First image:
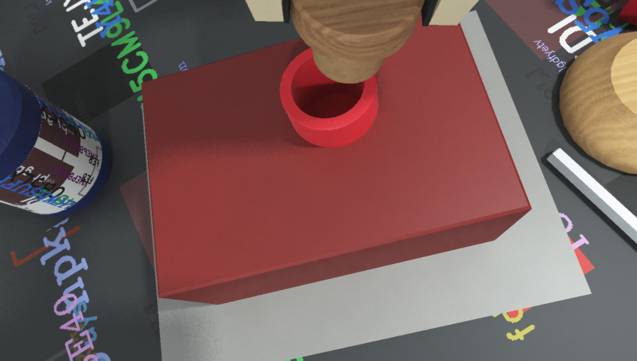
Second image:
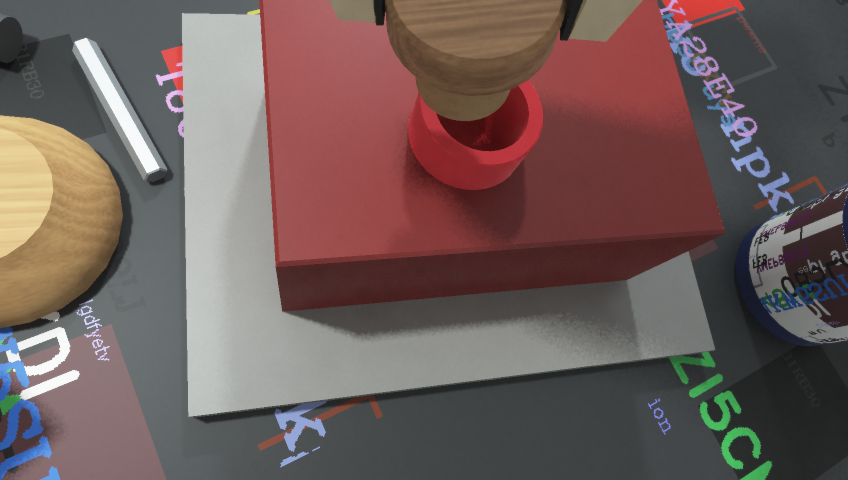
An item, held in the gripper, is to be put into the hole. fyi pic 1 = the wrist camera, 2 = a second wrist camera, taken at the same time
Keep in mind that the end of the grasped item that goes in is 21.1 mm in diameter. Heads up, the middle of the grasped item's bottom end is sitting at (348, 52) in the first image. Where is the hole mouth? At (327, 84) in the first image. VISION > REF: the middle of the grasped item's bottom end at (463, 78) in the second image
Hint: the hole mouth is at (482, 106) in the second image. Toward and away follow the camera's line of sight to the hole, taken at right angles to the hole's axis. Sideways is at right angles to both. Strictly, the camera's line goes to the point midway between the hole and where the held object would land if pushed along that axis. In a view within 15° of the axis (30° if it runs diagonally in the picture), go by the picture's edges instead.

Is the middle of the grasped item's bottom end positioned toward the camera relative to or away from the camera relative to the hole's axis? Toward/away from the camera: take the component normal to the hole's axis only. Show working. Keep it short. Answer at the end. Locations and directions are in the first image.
The first image: leading end at (348, 52), hole at (327, 84)
The second image: leading end at (463, 78), hole at (482, 106)
Let g be the gap along the axis, d the offset away from the first image's camera, and s the offset to the right in the first image
s ≈ 7.7 mm
In the first image it looks 6.6 mm out along the axis: 0.52 g + 0.85 d - 0.05 s = 6.6
In the second image it looks 2.9 mm out along the axis: 0.58 g - 0.69 d - 0.44 s = 2.9
Solving: g = 11.9 mm, d = 0.9 mm
Answer: Away
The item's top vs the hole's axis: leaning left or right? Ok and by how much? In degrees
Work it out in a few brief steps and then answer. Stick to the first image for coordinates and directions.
Leading end at (348, 52)
10 mm back along its center line: (351, 28)
If it were straight, that would be at (344, 28)
The difference has a component of 7.2 px right
At about 4.08 px/mm, that's 7.2 / 4.08 = 1.8 mm
Its top leans asin(1.8 / 10) = 10° that way, so its leading end points left
Answer: 10° right
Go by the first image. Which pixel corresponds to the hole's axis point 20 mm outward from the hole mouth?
(316, 44)
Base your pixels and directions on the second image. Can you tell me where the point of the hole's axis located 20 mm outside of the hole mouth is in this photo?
(512, 52)
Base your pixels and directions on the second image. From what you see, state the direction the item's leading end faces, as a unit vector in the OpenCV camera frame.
[-0.02, 0.32, 0.95]
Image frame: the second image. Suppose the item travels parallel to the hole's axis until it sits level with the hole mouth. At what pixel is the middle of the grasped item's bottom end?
(449, 109)
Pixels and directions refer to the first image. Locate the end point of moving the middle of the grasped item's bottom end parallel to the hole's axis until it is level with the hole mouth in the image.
(352, 76)
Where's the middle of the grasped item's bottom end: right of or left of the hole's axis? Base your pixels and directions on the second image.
Left
